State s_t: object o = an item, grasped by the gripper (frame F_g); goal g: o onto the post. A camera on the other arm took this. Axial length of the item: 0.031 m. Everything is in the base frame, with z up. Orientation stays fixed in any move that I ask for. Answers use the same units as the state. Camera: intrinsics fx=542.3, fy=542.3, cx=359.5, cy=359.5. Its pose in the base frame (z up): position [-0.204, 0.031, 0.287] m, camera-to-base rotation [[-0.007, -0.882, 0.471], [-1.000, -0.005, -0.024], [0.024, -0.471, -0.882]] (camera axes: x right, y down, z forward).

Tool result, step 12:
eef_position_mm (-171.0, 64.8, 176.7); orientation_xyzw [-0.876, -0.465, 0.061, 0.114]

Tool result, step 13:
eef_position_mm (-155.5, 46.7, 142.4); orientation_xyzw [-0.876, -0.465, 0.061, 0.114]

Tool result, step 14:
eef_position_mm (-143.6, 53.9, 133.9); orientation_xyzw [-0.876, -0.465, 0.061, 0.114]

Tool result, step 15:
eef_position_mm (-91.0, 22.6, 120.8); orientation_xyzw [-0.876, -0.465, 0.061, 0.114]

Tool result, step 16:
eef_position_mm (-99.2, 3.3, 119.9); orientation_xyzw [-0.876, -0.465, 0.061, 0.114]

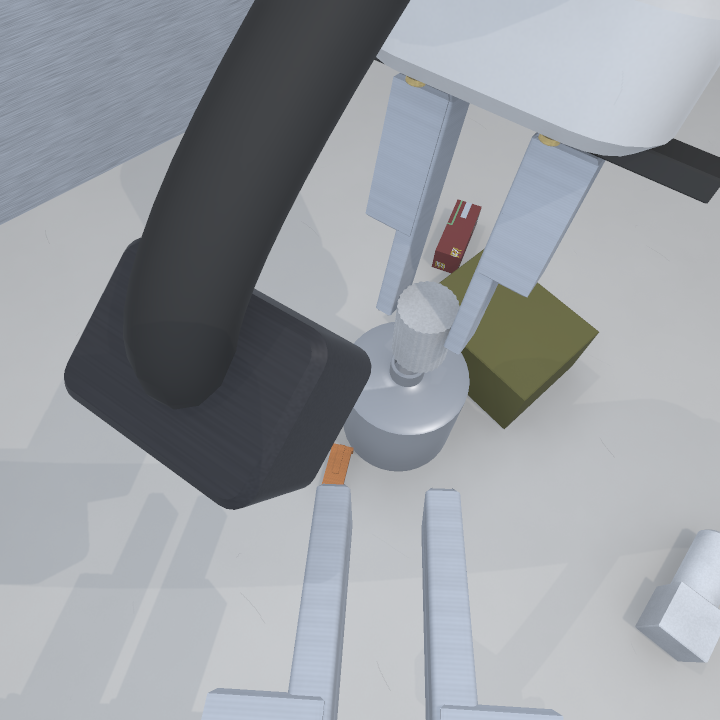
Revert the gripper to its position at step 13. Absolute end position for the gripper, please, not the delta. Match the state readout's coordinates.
(-155.5, 46.7, 142.4)
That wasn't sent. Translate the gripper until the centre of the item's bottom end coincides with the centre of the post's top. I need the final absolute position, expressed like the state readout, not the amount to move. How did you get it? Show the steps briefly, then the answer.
Now at (-99.2, 3.3, 119.9)
Move by (9.3, 0.7, -29.0)
x: -99.2 + 9.3 = -89.9
y: 3.3 + 0.7 = 4.0
z: 119.9 - 29.0 = 90.9
Final answer: (-89.9, 4.0, 90.9)
